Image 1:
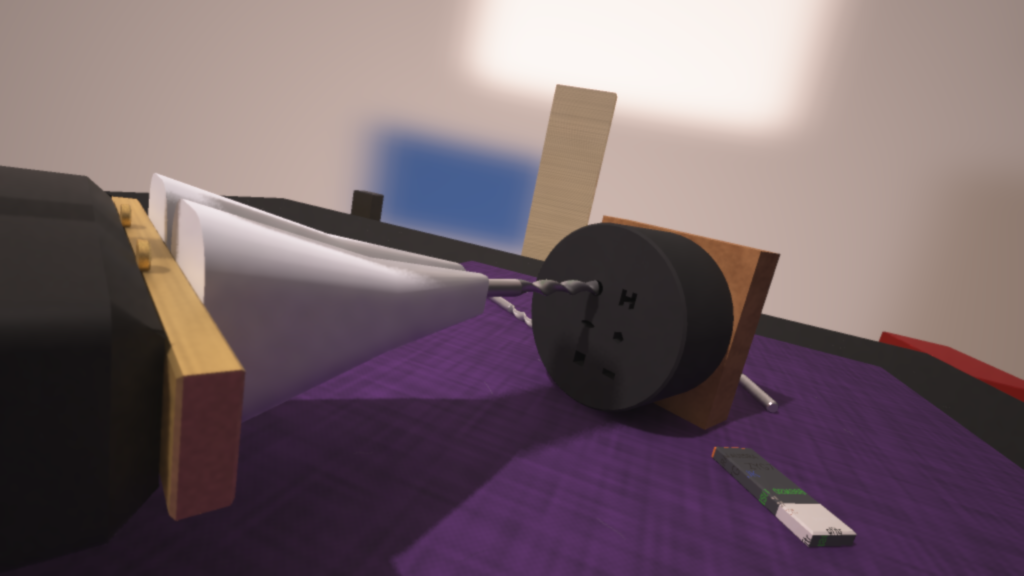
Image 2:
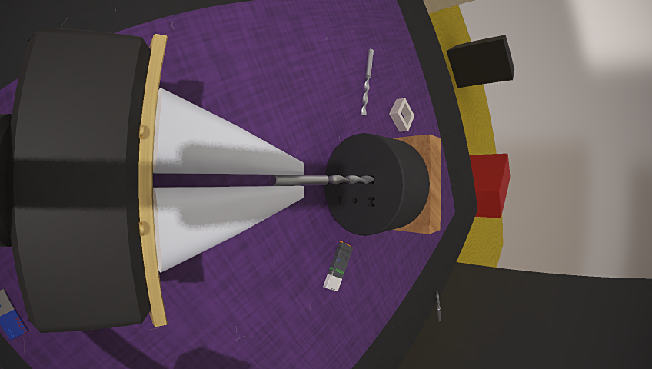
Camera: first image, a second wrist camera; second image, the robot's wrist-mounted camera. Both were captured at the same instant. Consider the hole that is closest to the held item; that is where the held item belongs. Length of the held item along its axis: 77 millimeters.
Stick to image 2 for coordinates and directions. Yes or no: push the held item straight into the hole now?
Yes. It's lined up and straight, so slide it straight in.
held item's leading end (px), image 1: (596, 287)
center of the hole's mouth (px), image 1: (596, 288)
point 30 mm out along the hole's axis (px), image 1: (543, 288)
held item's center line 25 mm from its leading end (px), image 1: (552, 287)
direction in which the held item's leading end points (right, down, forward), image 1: [0.73, 0.00, 0.68]
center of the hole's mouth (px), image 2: (371, 180)
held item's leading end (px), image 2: (371, 179)
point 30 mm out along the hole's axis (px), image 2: (340, 180)
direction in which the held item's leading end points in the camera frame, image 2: [0.73, 0.00, 0.68]
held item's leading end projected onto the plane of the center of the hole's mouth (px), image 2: (371, 179)
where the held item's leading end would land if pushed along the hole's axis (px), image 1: (596, 287)
